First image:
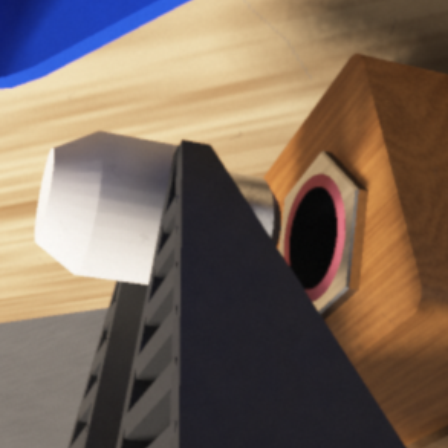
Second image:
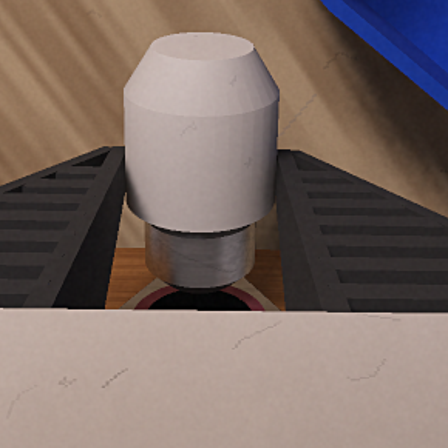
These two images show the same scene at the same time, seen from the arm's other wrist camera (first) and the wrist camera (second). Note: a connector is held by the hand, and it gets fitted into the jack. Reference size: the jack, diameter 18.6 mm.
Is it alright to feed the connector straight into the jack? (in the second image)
Yes. It's lined up and straight, so guide it straight in.
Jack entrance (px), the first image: (311, 237)
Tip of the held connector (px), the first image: (265, 230)
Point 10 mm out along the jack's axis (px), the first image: (260, 229)
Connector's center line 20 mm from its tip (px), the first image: (157, 212)
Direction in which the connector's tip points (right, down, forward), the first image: [0.96, 0.18, 0.23]
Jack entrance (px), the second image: (199, 318)
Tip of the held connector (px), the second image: (199, 272)
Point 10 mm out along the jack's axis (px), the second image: (200, 266)
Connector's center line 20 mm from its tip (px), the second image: (201, 162)
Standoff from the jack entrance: 9.0 mm
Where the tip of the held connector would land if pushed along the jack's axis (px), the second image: (199, 318)
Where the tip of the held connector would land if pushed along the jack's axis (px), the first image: (312, 237)
